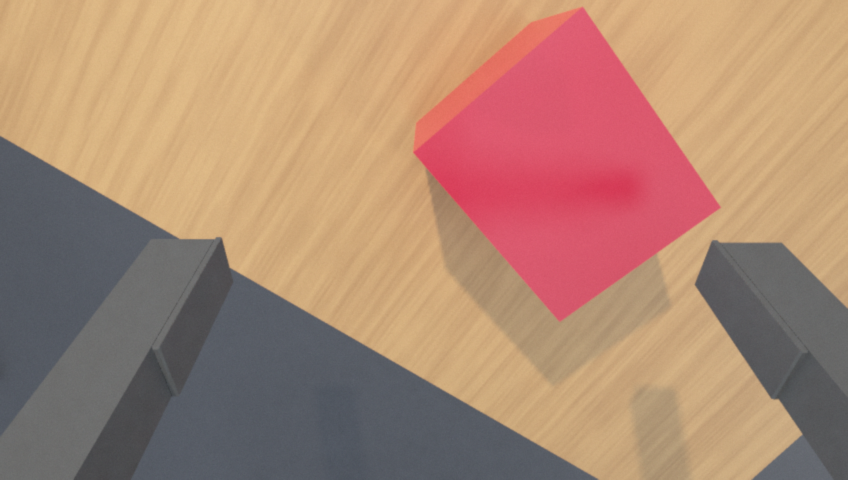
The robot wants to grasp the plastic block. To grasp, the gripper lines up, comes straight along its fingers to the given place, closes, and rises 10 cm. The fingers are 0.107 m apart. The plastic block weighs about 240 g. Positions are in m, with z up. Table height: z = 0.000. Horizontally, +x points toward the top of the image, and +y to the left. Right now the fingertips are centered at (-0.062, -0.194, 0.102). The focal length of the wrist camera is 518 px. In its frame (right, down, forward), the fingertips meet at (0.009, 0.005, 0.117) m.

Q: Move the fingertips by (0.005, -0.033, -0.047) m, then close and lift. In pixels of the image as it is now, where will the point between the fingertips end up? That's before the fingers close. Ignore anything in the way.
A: (561, 188)

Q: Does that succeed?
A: Yes.
